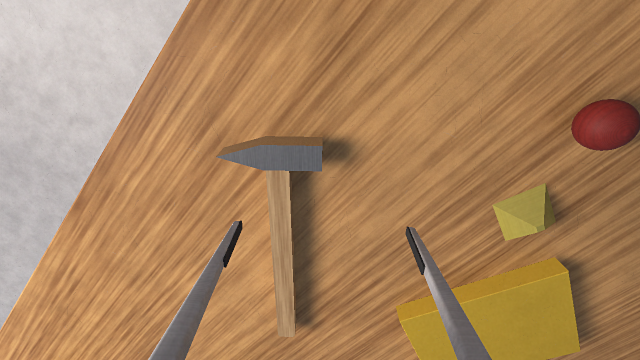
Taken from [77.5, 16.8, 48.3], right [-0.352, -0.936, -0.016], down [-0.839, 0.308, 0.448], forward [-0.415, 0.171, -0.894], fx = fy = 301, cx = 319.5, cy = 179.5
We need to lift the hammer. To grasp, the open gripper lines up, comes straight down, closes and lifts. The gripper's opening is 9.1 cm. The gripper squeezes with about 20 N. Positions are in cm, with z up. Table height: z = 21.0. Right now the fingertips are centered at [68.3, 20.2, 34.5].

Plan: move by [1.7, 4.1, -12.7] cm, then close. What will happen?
It slips out as the fingers close.

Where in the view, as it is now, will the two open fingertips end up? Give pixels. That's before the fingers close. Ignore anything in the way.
[228, 143] and [325, 146]

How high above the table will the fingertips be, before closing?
0.8 cm

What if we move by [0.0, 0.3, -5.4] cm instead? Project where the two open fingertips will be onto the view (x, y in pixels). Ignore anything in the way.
[257, 181] and [383, 186]

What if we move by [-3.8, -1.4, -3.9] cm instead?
[296, 228] and [423, 232]
